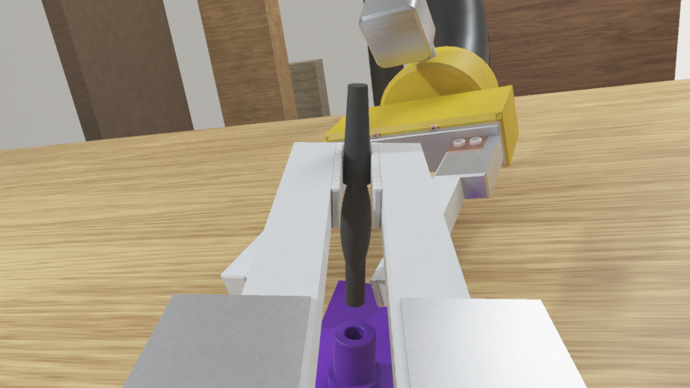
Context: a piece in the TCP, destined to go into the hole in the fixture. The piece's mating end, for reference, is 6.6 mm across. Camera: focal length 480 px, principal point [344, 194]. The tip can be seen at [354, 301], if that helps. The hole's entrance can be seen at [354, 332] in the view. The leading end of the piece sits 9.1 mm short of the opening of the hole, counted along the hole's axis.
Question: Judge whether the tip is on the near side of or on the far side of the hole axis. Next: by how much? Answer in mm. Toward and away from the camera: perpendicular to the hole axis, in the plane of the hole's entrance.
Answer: Far side, 4.6 mm
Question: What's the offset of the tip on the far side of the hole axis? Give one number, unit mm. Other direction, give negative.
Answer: 4.6
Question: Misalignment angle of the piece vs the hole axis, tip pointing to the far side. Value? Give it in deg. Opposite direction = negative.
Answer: 4
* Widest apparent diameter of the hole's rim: 21 px
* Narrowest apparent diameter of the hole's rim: 13 px
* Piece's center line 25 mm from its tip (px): [355, 237]
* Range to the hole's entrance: 16.8 cm
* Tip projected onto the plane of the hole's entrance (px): [354, 324]
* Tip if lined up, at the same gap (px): [355, 309]
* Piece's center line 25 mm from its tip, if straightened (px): [355, 234]
